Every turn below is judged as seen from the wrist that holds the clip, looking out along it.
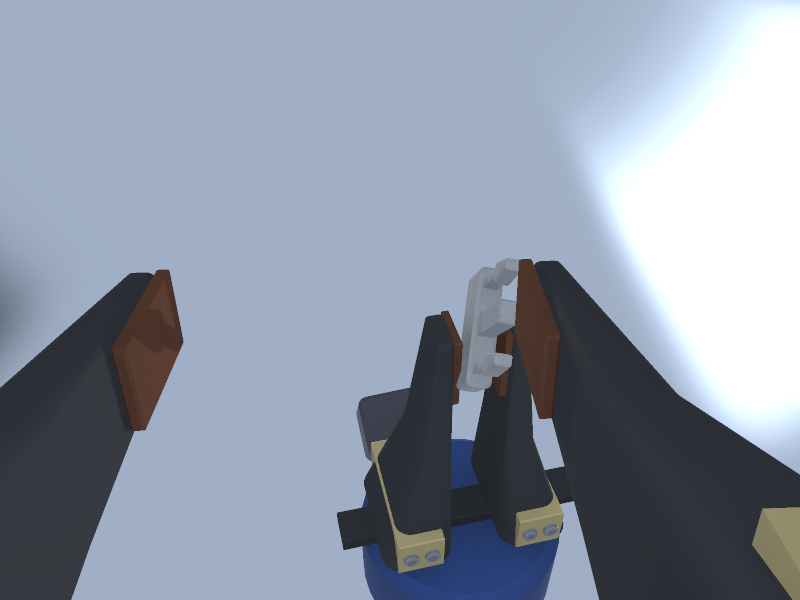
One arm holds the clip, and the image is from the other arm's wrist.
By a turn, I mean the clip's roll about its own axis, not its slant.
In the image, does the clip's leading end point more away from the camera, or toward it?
Toward

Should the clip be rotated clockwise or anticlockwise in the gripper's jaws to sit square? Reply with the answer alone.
Clockwise
